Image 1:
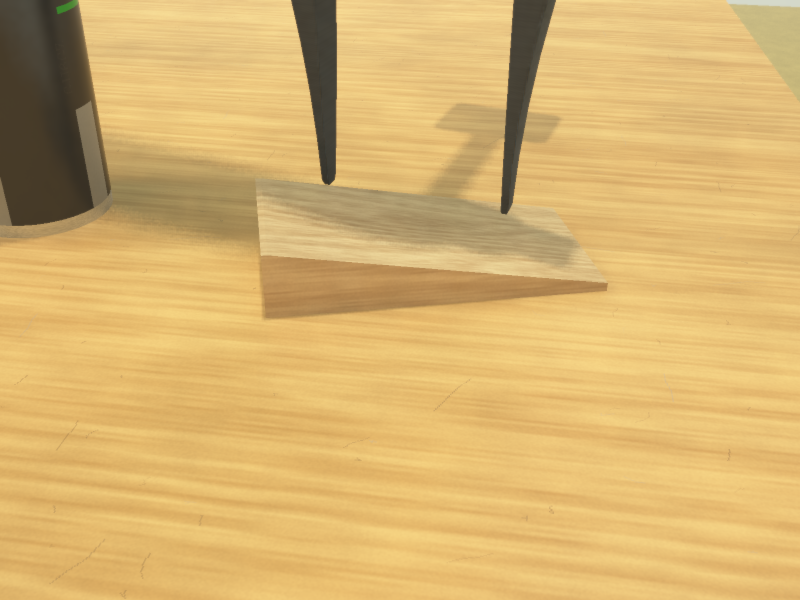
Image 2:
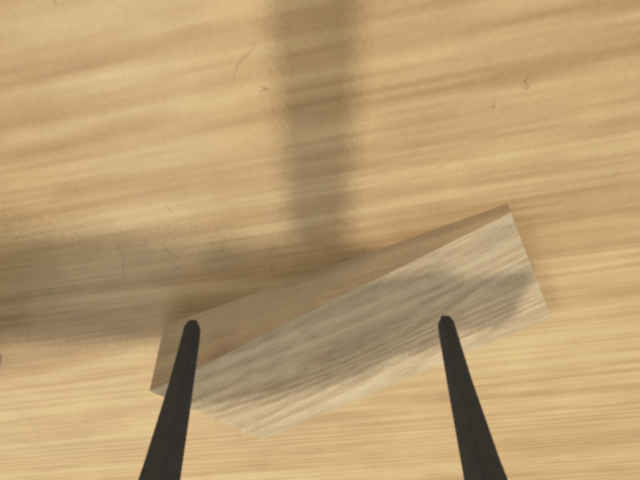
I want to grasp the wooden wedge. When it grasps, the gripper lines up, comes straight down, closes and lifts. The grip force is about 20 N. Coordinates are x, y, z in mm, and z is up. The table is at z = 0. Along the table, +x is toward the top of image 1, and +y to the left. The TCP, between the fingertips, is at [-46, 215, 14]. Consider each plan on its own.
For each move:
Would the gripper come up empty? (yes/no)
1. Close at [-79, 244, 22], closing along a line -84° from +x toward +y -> yes
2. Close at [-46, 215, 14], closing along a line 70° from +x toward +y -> yes
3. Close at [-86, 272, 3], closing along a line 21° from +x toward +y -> yes
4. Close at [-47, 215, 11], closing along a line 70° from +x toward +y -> yes
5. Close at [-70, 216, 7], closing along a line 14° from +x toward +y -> no
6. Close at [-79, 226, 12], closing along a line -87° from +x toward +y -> yes
